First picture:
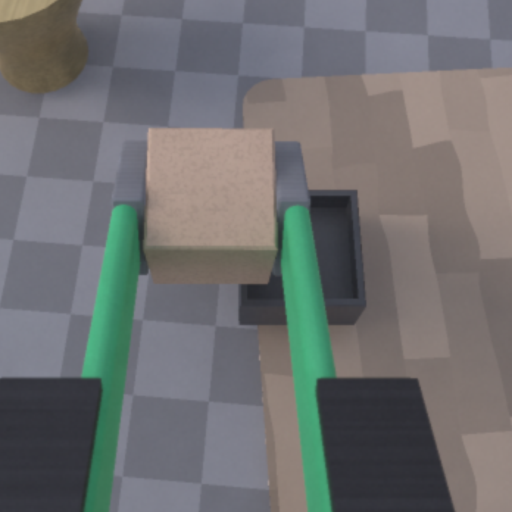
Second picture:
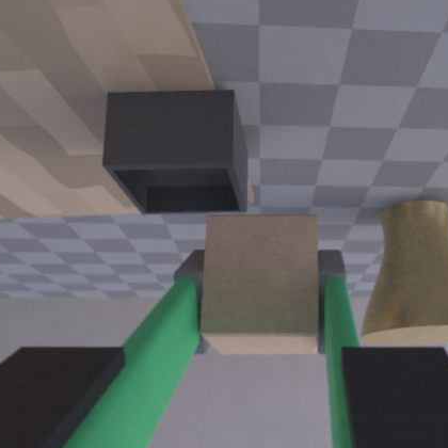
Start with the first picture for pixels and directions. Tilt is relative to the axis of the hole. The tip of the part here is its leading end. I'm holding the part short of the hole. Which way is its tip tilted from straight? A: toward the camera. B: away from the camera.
B
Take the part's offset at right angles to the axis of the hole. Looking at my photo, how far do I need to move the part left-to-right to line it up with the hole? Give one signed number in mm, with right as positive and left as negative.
+22.4 mm
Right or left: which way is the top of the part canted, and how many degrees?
Right, 2 degrees
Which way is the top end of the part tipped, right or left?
It's tipped right.
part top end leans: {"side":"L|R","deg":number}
{"side":"R","deg":2}
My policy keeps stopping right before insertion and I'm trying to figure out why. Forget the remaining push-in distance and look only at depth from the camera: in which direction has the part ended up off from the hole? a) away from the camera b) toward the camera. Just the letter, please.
b
